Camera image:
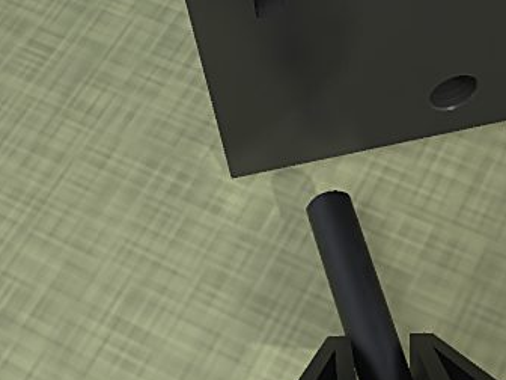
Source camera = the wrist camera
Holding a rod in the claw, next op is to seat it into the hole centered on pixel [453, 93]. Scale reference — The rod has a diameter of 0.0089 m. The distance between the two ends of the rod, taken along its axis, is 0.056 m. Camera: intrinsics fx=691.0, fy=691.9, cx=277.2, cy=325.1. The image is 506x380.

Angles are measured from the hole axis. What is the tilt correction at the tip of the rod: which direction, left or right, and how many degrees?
Right, 3.4°
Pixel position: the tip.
(327, 201)
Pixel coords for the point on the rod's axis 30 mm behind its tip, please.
(373, 343)
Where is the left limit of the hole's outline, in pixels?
(430, 101)
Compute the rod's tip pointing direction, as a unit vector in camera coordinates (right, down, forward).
[-0.25, -0.90, 0.35]
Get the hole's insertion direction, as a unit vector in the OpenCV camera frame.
[-0.19, -0.91, 0.36]
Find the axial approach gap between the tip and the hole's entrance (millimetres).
17 mm
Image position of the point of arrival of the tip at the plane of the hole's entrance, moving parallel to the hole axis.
(308, 128)
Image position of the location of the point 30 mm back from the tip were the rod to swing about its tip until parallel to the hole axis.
(363, 345)
